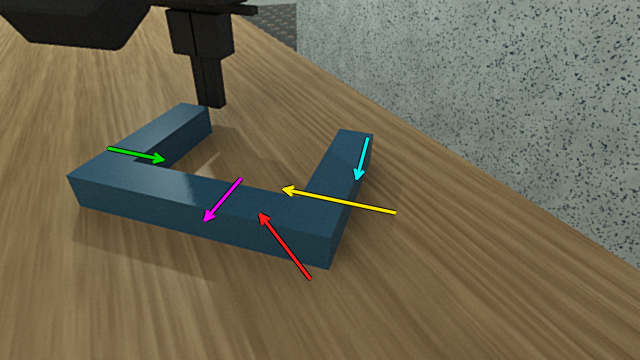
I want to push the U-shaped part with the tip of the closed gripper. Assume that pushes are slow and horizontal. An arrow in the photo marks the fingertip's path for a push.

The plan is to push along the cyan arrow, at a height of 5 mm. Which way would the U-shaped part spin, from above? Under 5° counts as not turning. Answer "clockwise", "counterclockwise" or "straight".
clockwise
